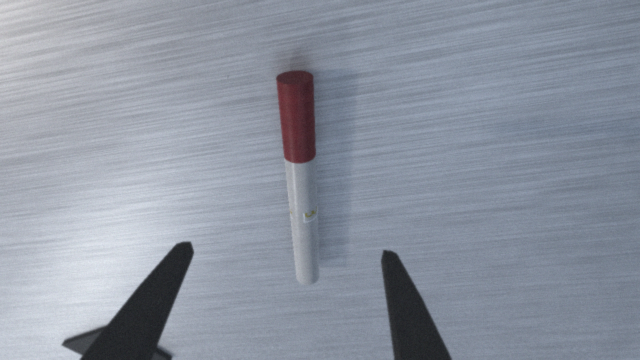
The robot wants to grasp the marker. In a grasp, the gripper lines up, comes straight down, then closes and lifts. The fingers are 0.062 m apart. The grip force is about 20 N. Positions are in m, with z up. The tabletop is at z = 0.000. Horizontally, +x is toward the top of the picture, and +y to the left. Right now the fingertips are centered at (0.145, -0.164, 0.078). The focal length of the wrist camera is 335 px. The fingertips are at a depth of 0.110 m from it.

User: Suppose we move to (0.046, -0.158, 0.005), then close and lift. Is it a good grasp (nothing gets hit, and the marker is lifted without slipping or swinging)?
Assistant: Yes.

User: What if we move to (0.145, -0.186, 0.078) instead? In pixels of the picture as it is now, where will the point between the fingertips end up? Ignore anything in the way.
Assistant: (354, 252)

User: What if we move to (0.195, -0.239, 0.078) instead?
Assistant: (599, 116)

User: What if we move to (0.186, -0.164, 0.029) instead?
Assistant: (294, 71)
